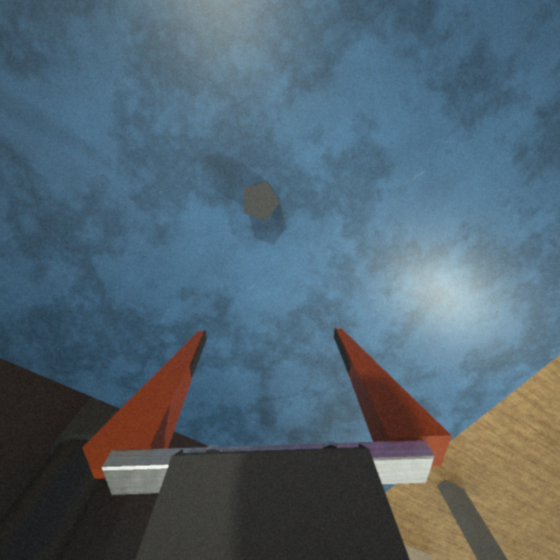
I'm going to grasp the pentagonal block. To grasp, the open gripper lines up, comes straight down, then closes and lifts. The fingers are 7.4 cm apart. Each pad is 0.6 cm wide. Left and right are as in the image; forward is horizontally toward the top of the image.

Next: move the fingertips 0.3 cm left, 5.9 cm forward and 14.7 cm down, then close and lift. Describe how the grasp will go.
It's held firmly, and lifts cleanly.

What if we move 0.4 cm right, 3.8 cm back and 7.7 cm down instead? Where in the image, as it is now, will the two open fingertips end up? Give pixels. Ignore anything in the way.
(233, 322) and (315, 321)

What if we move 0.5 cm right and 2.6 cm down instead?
(222, 312) and (332, 310)
